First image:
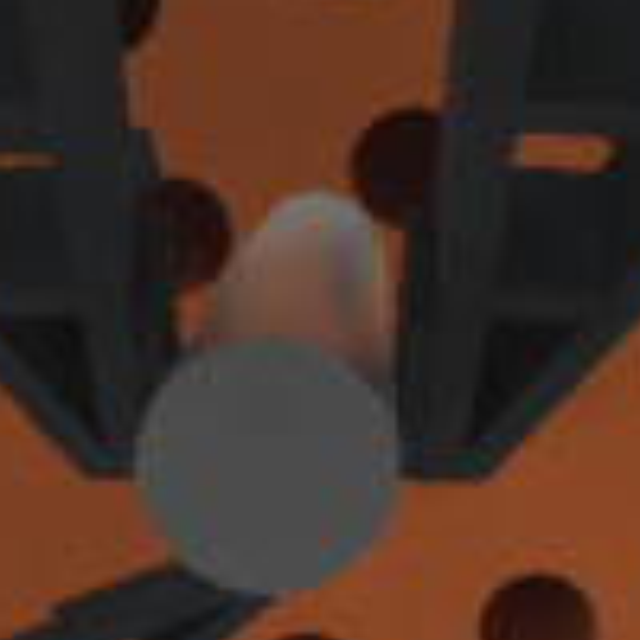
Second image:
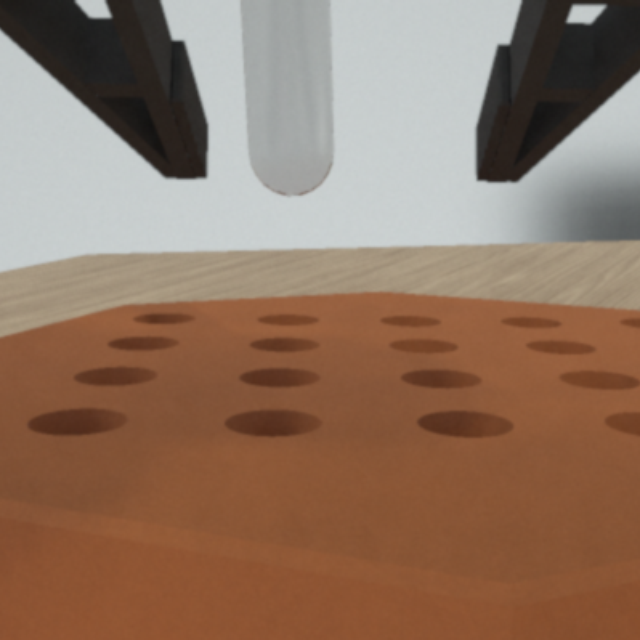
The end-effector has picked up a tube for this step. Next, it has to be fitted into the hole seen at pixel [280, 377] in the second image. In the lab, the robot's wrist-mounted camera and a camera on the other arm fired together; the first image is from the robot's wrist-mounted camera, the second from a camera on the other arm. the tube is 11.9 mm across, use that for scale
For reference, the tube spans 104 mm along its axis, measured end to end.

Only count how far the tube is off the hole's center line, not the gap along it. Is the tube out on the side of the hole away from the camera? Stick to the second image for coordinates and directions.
No
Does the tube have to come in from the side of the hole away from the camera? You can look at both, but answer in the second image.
No
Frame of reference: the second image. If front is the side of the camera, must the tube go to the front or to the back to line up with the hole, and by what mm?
To the back, 10.4 mm.
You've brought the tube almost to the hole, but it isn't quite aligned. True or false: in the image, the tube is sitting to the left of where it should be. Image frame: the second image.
False
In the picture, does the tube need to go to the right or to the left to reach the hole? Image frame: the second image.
It needs to go to the left.
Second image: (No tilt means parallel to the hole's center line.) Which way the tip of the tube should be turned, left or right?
It should be turned to the left.
